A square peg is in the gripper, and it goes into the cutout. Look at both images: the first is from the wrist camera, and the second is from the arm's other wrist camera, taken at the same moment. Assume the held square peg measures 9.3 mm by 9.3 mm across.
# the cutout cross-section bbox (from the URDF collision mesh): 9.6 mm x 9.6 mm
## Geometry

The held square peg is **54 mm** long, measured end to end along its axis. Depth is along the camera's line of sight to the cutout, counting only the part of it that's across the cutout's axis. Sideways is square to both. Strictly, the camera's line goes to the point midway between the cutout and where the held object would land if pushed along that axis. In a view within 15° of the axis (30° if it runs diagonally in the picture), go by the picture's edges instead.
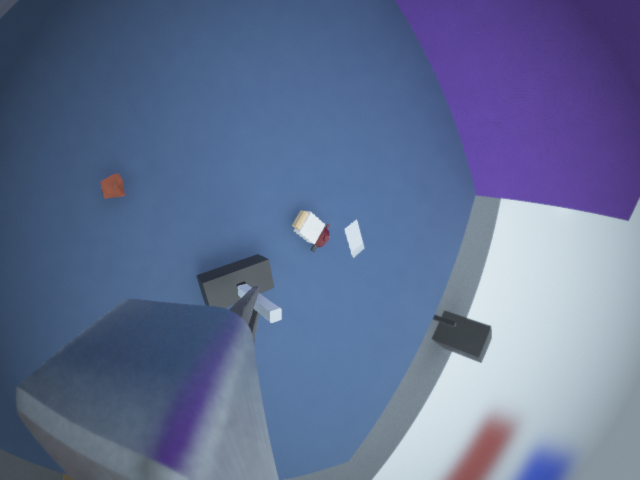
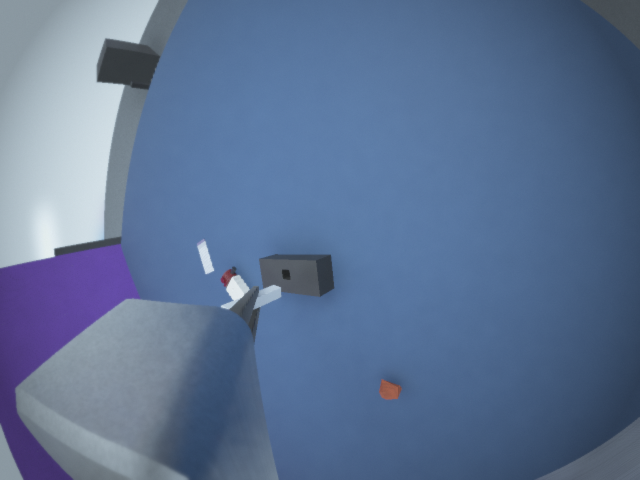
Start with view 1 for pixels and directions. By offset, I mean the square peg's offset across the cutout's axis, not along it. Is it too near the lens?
Yes
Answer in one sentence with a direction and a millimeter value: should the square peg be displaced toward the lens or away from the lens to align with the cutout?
It should be displaced 10.9 mm away from the lens.
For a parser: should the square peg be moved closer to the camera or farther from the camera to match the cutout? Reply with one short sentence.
It should be moved farther from the camera.
